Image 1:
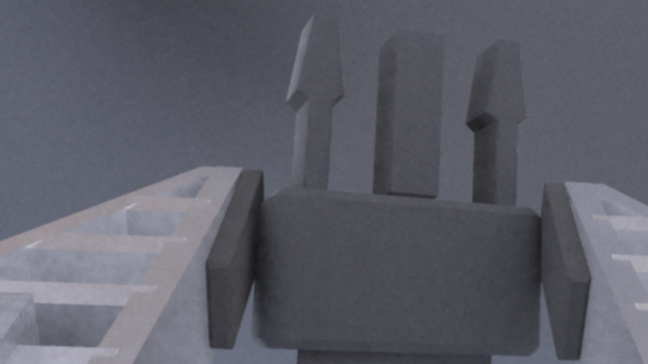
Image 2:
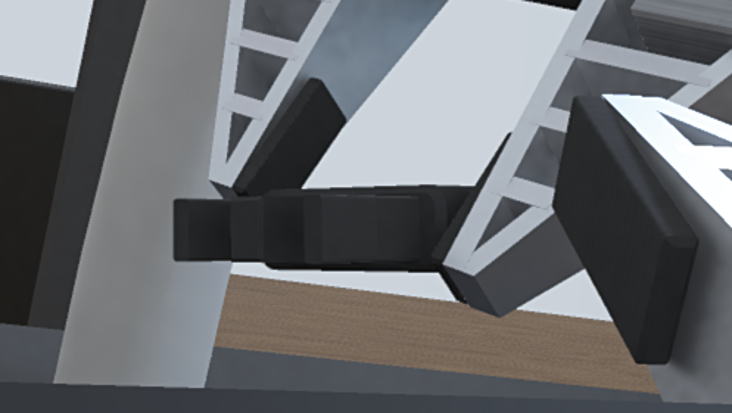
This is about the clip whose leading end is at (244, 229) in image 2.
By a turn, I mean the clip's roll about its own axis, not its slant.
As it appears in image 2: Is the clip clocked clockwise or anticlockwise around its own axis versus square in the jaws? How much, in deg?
16 degrees anticlockwise
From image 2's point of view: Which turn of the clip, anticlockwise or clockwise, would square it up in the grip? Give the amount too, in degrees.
16 degrees clockwise
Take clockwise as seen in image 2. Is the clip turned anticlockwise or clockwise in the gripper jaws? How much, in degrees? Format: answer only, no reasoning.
16 degrees anticlockwise
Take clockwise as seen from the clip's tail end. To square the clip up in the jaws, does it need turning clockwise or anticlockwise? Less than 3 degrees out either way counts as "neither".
anticlockwise
